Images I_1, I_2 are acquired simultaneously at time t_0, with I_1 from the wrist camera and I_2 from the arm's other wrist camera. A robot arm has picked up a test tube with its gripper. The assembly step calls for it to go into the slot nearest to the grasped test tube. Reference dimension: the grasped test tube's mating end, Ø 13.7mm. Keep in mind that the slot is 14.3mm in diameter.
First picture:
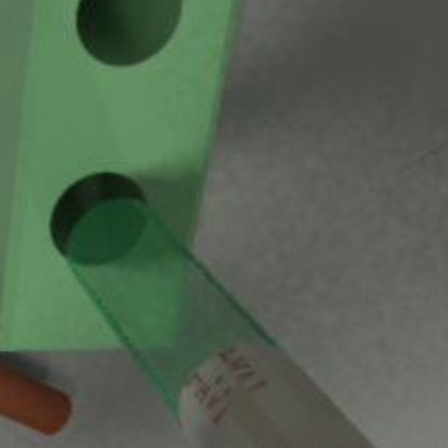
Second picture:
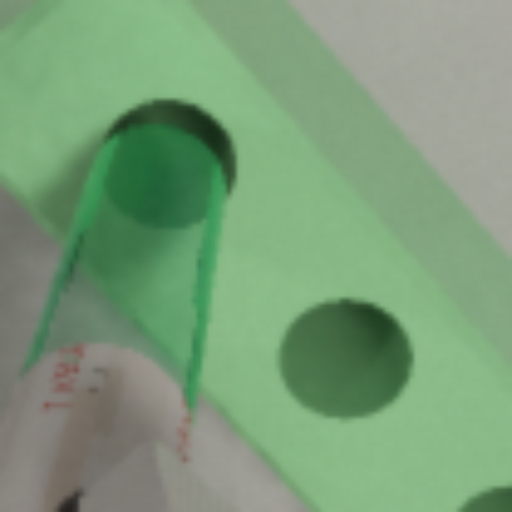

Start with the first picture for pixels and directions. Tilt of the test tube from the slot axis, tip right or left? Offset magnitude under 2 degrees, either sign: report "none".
none

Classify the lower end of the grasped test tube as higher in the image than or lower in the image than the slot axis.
Lower

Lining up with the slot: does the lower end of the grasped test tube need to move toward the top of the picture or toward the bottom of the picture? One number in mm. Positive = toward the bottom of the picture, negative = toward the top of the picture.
-0.8
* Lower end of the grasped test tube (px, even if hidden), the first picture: (112,242)
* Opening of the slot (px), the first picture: (98,219)
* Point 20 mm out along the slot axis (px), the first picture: (140,271)
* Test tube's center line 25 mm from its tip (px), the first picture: (172,316)
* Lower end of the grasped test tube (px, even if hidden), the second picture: (157,186)
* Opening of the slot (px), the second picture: (167,165)
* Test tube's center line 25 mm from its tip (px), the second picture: (130,297)
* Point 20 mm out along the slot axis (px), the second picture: (155,244)
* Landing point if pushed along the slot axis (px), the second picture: (161,160)
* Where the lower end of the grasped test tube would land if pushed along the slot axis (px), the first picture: (98,225)
